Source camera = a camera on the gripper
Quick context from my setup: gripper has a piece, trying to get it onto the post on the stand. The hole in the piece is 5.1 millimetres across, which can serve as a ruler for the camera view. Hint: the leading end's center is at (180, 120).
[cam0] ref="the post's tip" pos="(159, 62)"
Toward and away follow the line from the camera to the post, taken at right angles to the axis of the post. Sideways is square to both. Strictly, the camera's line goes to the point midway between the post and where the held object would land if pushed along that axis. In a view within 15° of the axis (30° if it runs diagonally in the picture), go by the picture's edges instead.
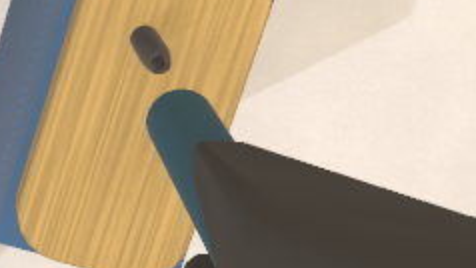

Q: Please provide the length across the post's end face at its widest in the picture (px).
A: 25
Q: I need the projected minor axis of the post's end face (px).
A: 23
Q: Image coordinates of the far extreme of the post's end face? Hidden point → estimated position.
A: (165, 72)
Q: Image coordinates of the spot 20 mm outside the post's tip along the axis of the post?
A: (185, 105)
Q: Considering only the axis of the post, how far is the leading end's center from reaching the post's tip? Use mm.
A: 26 mm
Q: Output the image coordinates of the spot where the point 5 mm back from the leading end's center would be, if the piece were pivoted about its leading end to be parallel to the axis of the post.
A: (187, 133)
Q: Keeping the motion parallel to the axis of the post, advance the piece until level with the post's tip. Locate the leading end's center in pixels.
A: (146, 62)
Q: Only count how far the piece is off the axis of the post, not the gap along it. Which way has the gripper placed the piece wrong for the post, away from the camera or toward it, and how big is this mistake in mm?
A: Toward the camera, 1 mm.
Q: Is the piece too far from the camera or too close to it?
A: Too close to the camera, by 1 mm.
